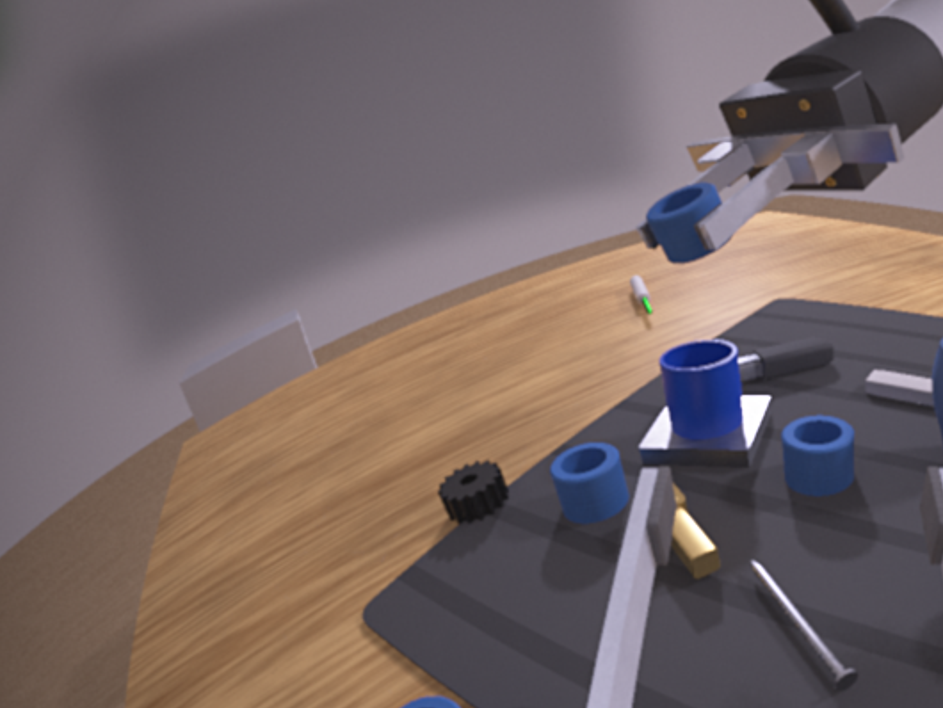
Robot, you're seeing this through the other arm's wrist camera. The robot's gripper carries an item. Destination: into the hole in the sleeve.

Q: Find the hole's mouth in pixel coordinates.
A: (697, 354)
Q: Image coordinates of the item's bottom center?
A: (700, 243)
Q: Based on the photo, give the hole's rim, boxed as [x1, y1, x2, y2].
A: [662, 340, 732, 368]
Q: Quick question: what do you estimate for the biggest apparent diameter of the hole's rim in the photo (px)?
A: 71 px
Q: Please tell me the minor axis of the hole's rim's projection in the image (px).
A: 26 px
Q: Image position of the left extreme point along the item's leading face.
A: (667, 257)
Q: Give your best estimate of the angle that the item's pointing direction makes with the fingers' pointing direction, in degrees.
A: 90 deg
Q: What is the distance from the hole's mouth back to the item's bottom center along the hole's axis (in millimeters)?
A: 48 mm
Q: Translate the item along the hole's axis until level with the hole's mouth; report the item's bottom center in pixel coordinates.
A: (713, 356)
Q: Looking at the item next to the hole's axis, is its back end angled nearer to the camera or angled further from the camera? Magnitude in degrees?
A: Nearer, 13 deg
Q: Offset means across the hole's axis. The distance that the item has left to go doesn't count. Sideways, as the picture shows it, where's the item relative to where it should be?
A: Too far right
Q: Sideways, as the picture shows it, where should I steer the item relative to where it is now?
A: Further left
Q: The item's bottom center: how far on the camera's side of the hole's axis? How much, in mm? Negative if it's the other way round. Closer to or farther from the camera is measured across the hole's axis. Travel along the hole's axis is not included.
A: +5
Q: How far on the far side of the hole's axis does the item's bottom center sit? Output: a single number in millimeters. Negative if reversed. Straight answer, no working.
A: -5
